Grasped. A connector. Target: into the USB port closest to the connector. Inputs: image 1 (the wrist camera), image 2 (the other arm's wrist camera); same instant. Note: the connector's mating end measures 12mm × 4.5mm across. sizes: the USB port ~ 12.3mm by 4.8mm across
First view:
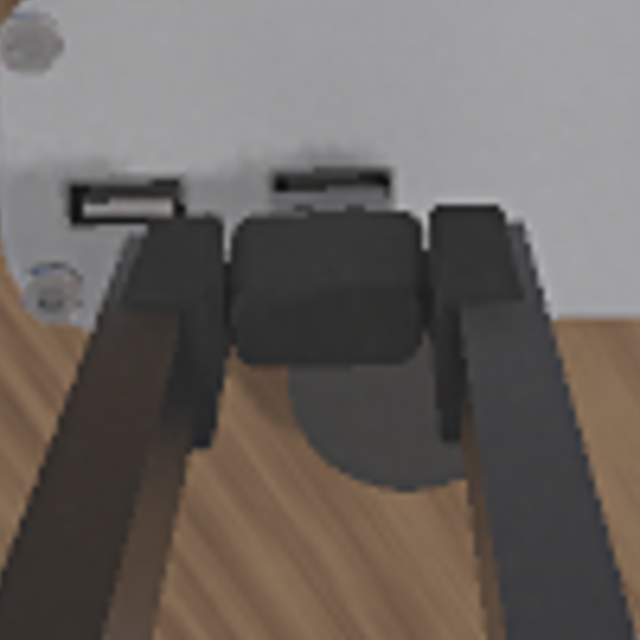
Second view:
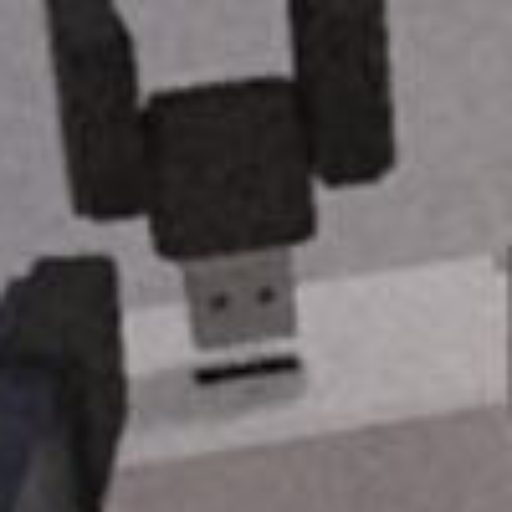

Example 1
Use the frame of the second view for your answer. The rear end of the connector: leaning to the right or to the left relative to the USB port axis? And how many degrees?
0.1 deg right
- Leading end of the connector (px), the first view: x=330, y=210
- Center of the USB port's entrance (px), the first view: x=331, y=196
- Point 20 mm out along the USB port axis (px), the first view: x=328, y=266
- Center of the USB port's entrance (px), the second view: x=247, y=371
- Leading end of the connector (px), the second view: x=243, y=337
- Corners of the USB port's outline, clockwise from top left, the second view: x=191, y=370, x=295, y=354, x=303, y=371, x=198, y=388
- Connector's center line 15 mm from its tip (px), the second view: x=232, y=216
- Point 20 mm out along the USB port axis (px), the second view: x=231, y=210
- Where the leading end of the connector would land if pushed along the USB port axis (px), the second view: x=247, y=370
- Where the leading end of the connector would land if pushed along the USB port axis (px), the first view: x=331, y=196
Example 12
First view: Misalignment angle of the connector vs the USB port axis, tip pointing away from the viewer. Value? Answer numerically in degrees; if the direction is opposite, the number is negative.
-0.2
